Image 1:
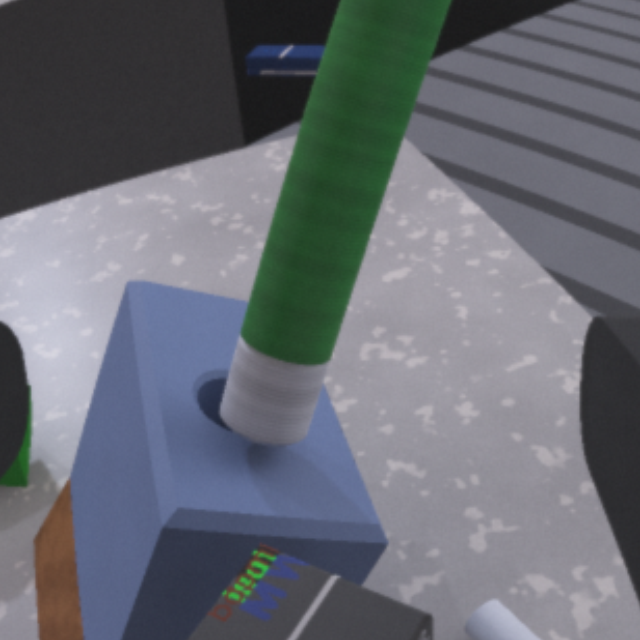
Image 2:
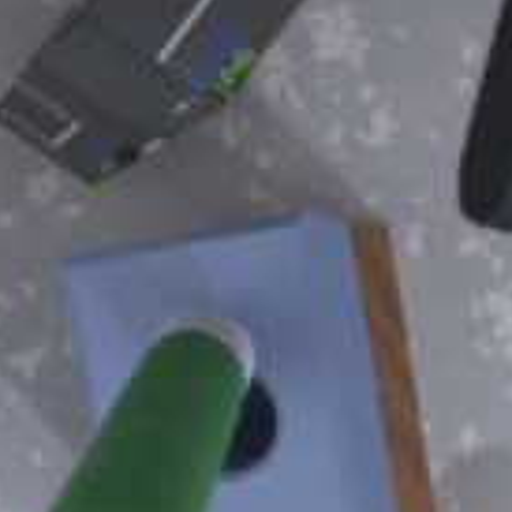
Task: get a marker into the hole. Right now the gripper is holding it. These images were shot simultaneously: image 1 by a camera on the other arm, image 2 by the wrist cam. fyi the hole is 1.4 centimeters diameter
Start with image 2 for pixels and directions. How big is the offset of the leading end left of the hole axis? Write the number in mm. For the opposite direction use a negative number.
2.0

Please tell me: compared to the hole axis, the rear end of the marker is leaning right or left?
Right

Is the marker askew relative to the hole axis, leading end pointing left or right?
Left

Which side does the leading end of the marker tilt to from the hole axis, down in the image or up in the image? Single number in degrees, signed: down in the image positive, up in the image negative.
-11

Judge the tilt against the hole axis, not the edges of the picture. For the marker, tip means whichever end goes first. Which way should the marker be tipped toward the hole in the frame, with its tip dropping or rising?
dropping

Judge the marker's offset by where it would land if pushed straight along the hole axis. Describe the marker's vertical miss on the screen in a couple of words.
Too far up

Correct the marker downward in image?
Yes
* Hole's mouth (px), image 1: (241, 402)
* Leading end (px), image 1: (262, 426)
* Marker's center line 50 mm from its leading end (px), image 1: (365, 89)
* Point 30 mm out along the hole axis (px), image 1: (314, 239)
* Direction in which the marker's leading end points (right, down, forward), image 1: [-0.32, 0.88, 0.36]
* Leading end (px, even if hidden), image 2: (203, 355)
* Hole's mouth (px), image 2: (222, 421)
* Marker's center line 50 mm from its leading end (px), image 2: (147, 476)
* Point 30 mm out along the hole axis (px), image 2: (173, 446)
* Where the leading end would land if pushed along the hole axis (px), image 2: (208, 354)
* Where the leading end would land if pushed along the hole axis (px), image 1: (254, 442)

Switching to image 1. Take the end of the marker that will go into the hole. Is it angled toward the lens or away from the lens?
Toward the lens

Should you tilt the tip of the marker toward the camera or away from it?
away
